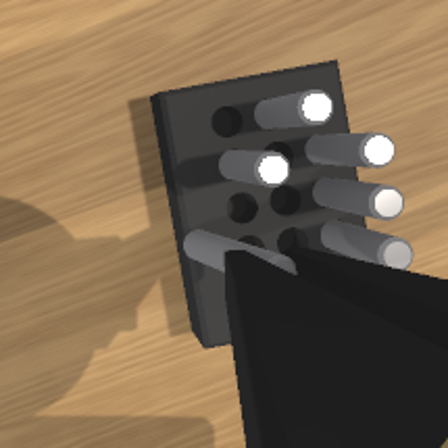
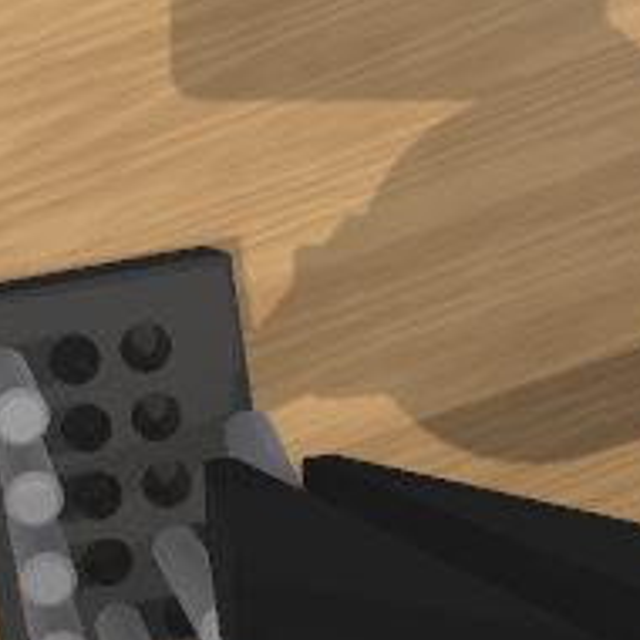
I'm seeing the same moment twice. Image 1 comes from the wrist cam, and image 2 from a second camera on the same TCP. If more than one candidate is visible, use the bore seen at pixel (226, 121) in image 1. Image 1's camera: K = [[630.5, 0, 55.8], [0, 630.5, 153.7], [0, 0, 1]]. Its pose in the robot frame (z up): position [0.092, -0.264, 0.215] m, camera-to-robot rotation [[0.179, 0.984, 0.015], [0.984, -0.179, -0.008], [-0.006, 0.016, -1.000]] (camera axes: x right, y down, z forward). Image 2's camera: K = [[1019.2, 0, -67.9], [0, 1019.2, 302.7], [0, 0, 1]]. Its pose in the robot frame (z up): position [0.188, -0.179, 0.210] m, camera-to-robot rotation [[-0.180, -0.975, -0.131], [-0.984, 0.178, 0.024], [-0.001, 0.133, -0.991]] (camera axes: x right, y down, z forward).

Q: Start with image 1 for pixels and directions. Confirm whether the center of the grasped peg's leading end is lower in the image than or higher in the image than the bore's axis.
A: lower

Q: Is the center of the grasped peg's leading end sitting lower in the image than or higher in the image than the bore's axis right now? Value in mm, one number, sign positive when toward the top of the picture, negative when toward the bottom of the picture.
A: -37.2

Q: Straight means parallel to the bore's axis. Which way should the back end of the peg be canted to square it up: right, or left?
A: It should be canted left.

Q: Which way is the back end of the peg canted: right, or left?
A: It's canted right.
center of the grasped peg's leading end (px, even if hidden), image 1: (196, 244)
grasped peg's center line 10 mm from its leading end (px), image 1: (210, 249)
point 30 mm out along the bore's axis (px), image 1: (257, 117)
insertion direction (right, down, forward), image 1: [0.01, -0.02, 1.00]
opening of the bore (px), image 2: (187, 615)
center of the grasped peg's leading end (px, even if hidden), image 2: (249, 432)
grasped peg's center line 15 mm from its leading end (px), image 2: (257, 454)
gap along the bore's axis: 2.4 mm
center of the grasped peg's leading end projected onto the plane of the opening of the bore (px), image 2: (245, 429)
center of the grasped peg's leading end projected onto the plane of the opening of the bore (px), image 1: (194, 242)

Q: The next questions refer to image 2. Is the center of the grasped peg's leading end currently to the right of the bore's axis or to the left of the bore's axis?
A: right

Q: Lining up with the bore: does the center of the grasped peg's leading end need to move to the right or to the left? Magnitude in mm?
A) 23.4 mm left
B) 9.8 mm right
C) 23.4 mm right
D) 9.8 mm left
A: D
